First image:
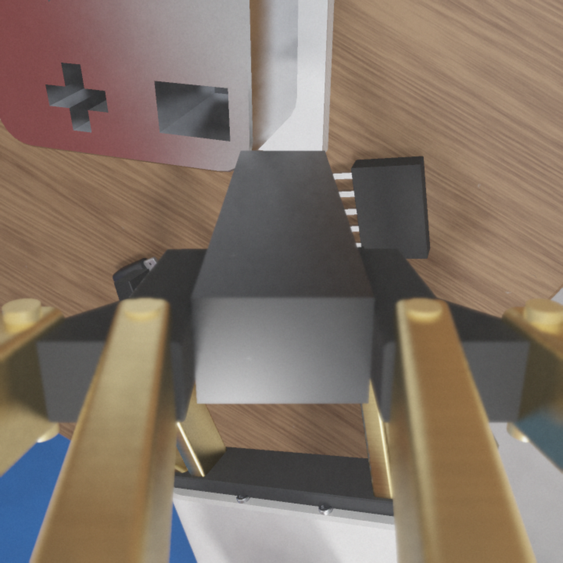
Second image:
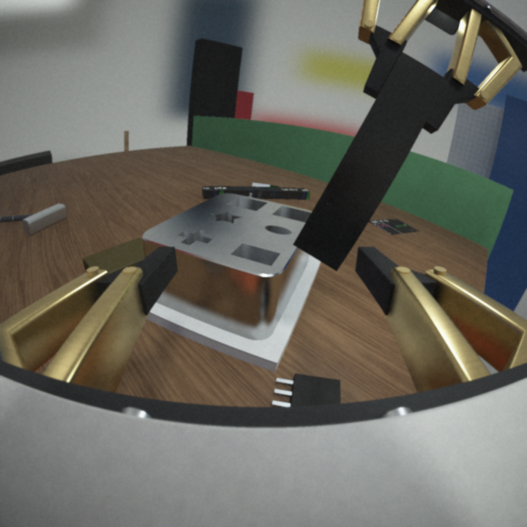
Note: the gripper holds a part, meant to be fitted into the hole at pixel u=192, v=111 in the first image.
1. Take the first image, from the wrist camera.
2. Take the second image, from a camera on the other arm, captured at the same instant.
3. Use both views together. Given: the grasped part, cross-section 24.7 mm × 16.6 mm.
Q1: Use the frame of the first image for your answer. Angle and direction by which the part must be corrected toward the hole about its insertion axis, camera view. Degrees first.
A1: 2° clockwise

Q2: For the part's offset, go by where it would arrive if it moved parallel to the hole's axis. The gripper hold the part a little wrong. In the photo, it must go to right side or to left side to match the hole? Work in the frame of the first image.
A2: Left side

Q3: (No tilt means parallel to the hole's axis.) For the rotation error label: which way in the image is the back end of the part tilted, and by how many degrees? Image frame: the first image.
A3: Right, 18°

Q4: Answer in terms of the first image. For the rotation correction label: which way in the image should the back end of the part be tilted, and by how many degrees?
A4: Left, 18°

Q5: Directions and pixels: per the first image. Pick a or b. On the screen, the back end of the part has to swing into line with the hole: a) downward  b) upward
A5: a

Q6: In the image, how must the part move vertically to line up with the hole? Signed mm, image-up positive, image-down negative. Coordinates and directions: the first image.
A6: +11.7 mm
